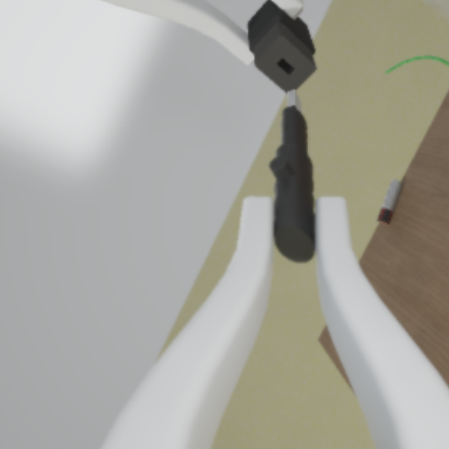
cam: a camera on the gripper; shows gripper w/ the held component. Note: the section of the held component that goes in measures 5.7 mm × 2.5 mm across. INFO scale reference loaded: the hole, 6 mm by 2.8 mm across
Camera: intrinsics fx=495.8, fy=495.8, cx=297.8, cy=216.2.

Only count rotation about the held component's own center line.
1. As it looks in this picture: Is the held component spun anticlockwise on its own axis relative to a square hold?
yes
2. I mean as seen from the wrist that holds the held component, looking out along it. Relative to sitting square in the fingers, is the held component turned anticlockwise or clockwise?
anticlockwise
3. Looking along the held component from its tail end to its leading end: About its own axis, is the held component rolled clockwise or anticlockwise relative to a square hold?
anticlockwise
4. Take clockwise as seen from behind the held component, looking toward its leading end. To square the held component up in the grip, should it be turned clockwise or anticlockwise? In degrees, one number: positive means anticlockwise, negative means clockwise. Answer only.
-22
